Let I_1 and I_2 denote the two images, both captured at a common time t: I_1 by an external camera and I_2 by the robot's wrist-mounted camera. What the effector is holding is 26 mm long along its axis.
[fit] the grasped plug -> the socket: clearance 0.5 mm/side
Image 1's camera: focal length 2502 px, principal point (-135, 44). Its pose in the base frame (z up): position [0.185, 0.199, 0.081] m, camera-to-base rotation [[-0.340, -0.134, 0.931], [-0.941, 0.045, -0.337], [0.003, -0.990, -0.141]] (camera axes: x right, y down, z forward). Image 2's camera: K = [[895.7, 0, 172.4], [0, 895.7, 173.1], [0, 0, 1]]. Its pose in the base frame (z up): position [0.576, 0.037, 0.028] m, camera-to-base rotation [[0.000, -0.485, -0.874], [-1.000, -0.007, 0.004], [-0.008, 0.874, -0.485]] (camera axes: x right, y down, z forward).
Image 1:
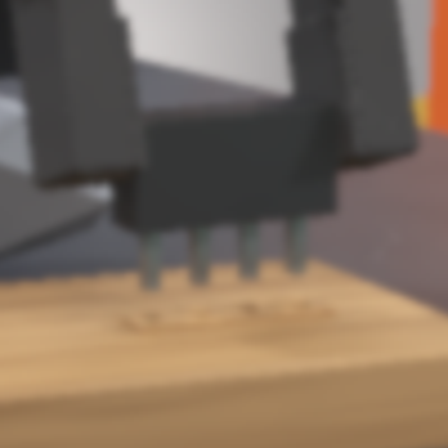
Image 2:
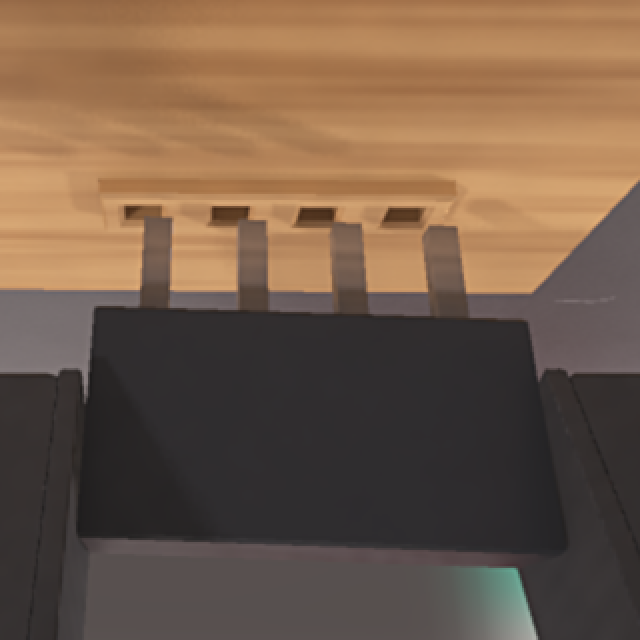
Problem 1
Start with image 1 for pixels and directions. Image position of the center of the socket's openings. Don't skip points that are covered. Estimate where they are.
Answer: (227, 308)

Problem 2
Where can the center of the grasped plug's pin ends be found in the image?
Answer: (224, 281)

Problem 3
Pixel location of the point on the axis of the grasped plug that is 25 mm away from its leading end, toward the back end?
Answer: (223, 114)

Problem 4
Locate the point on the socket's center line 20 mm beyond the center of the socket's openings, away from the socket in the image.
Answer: (231, 174)

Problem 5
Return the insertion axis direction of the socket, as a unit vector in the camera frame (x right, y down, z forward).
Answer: [0.00, 0.99, 0.14]

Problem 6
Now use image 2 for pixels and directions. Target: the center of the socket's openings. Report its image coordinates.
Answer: (273, 217)

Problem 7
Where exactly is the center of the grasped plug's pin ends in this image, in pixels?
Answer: (298, 227)

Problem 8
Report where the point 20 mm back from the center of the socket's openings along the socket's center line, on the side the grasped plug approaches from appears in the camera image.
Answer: (285, 439)

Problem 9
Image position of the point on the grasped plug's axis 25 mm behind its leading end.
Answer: (310, 539)

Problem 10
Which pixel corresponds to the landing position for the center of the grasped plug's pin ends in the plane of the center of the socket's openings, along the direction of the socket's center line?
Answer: (296, 195)

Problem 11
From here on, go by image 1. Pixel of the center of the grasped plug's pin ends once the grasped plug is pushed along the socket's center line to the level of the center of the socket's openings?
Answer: (223, 301)

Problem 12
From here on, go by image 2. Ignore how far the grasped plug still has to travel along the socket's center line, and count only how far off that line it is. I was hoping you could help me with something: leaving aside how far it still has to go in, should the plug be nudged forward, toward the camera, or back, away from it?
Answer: back

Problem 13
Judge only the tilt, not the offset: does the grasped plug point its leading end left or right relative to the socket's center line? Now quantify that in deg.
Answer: Right, 1°

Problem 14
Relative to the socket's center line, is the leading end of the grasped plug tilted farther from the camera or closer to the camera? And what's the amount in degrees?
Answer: Farther, 1°

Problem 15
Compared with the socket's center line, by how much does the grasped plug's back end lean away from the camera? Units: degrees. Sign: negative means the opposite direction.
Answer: -1

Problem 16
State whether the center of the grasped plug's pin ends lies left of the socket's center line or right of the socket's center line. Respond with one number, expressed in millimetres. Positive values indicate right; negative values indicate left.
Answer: +2.1

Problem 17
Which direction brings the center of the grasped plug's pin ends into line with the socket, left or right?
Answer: Left

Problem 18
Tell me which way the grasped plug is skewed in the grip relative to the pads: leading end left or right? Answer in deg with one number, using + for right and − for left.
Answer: +2

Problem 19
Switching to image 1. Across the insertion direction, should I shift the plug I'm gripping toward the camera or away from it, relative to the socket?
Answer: I should shift it toward the camera.

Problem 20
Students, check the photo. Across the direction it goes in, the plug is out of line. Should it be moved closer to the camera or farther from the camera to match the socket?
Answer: Closer

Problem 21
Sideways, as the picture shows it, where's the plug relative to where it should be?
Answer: Too far left

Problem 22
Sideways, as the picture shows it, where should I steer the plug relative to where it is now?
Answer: Further right
